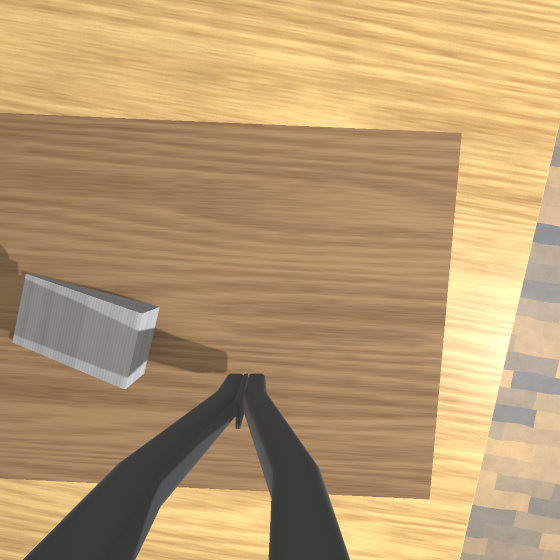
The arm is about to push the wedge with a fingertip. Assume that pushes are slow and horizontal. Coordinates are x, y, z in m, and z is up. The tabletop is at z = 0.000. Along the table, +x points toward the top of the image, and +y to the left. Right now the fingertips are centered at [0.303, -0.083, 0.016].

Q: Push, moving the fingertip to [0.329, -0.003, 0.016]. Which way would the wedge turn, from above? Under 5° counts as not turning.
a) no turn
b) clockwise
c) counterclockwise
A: a
